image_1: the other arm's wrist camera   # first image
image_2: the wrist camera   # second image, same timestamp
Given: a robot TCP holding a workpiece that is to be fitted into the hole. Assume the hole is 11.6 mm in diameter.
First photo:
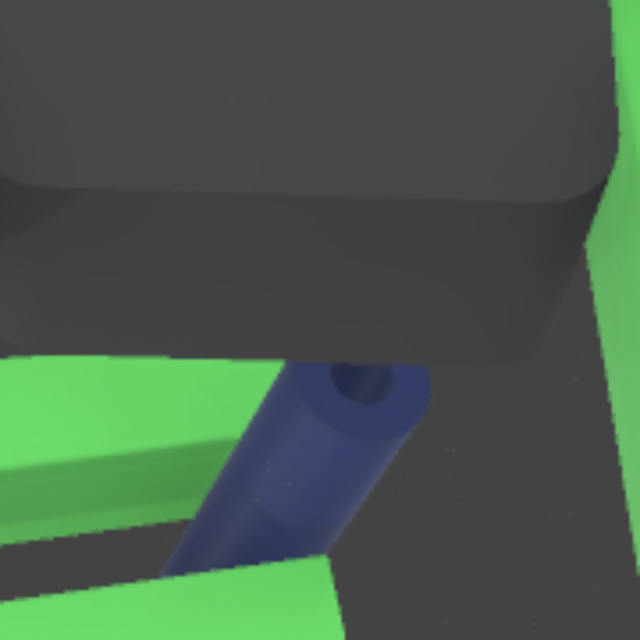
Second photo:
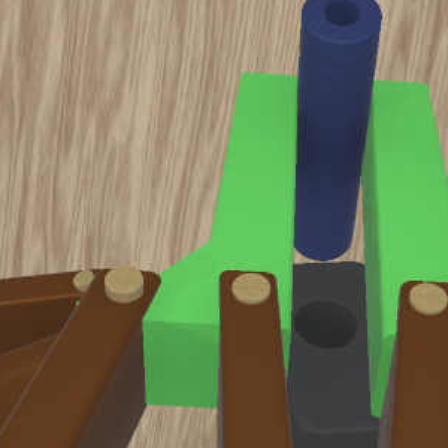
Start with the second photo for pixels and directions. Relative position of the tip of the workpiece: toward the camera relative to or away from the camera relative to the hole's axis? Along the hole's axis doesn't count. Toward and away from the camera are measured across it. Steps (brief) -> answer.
The second photo: leading end at x=321, y=234, hole at x=325, y=324
The first photo: leading end at x=361, y=375, hole at x=318, y=243
Let g be the gap along the axis, d the offset away from the second photo's camera, and s the offset to the right in the second photo
s ≈ -3.6 mm
In the second photo it looks 15.0 mm out along the axis: 0.69 g + 0.72 d + 0.01 s = 15.0
In the first photo it looks 4.9 mm across the axis (right is positive): 0.89 d - 0.46 s = 4.9
Solving: g = 18.0 mm, d = 3.6 mm
=> Away

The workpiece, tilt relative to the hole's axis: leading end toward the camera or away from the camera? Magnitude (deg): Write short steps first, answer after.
If it were straight, the workpiece would be seen about 48° from end-on
It's seen about 34° from end-on
Its rear end leans 48 - 34 = 14° toward the camera, so its leading end points away from the camera
=> Away, 14°

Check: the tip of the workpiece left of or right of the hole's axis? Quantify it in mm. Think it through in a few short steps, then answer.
Leading end at x=321, y=234, hole at x=325, y=324
Gap along the axis ≈ 17.9 mm
Pushed straight in, it lands at x=308, y=305
Its miss has a component of 20.0 px left
Scale that way ≈ 5.49 px/mm
Offset = 20.0 / 5.49 = 3.6 mm
=> Left, 3.6 mm

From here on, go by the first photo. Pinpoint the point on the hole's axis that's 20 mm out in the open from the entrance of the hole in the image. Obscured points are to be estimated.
x=299, y=356

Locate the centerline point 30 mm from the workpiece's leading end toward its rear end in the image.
x=252, y=546

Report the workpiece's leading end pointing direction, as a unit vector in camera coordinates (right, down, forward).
[0.27, -0.58, -0.77]

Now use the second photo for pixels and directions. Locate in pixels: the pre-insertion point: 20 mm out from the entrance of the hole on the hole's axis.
x=341, y=243

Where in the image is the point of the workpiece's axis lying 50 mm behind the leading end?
x=339, y=34

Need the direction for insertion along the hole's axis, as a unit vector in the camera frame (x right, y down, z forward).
[-0.11, 0.79, 0.60]

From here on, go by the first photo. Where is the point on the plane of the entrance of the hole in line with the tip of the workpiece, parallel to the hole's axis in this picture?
x=384, y=274
